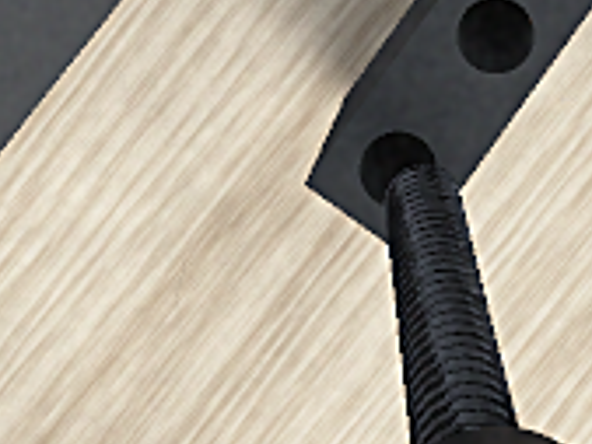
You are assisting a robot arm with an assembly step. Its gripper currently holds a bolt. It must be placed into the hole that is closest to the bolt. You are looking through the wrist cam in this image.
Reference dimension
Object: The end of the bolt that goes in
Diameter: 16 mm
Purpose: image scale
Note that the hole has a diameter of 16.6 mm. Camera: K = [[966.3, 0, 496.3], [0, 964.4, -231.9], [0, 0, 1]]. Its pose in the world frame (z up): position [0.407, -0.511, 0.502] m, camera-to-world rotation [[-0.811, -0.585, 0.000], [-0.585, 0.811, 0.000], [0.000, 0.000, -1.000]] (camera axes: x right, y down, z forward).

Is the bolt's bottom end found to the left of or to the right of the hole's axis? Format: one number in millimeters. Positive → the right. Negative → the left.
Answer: 6.1
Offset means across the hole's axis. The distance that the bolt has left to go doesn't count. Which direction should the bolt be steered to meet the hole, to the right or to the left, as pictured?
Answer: It should be steered to the left.
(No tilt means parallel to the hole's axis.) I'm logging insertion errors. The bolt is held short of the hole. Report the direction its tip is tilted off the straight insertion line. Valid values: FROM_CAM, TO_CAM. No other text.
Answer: TO_CAM
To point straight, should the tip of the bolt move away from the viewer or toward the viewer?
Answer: away
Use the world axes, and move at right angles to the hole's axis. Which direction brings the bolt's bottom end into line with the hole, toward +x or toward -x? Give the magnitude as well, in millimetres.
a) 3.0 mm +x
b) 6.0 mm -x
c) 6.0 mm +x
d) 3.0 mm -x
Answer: c
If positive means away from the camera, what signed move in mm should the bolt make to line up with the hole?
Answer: -1.2 mm
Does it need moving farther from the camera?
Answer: No.
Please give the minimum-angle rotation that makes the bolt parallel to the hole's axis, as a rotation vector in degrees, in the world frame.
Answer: [0, 12, 0]
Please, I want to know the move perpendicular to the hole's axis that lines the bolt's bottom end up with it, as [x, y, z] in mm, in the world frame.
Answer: [6.0, 1.4, 0.0]
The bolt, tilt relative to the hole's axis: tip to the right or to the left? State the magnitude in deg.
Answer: Left, 11°
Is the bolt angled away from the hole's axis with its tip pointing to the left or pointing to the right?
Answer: Left
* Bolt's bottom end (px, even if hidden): [422, 197]
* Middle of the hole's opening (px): [398, 170]
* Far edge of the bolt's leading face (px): [414, 230]
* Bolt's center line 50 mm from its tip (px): [454, 377]
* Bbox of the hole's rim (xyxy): [359, 131, 436, 208]
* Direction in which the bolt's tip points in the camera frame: [-0.17, -0.12, 0.98]
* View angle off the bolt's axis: 31°
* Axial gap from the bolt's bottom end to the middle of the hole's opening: 8.0 mm
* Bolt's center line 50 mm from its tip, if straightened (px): [396, 342]
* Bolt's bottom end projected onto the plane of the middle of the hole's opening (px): [424, 181]
